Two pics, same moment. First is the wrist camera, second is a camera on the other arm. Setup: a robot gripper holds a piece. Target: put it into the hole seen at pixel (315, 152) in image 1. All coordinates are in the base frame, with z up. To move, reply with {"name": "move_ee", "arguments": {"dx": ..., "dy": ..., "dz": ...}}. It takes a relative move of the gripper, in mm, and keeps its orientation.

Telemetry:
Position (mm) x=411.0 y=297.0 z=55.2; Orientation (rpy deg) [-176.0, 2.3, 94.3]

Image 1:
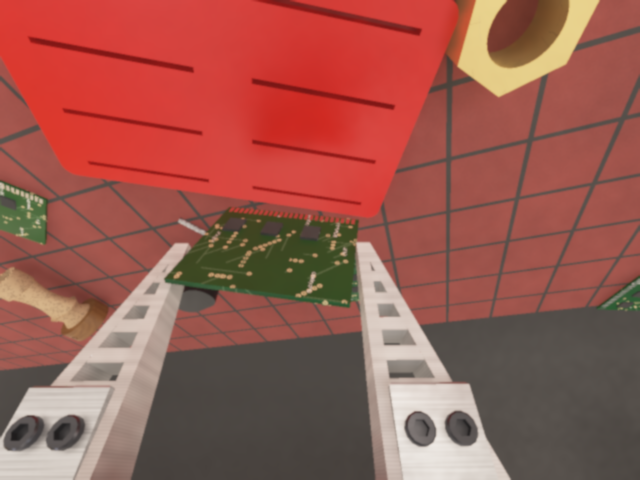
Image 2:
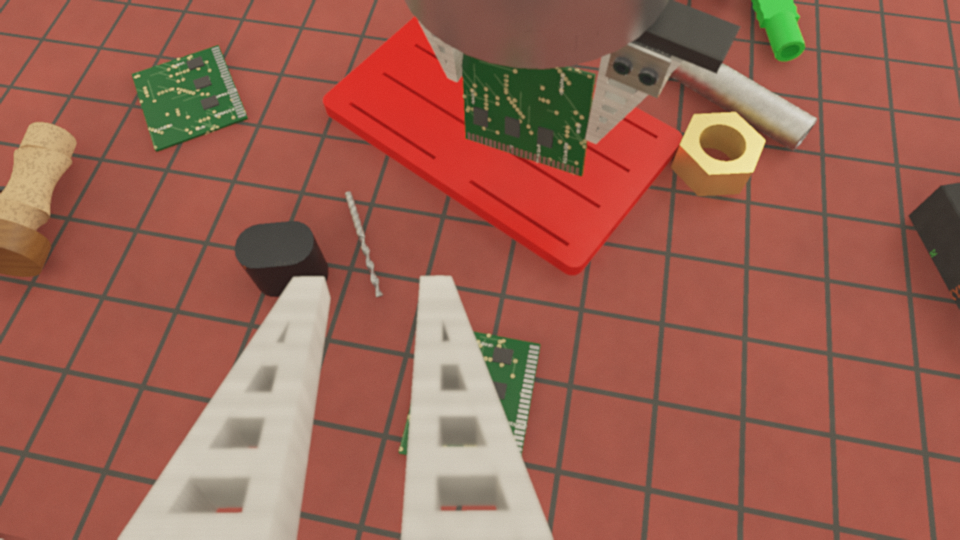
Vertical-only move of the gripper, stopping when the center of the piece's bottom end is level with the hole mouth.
{"name": "move_ee", "arguments": {"dx": 0.0, "dy": 0.0, "dz": -24.7}}
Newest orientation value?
[-176.0, 2.3, 94.3]
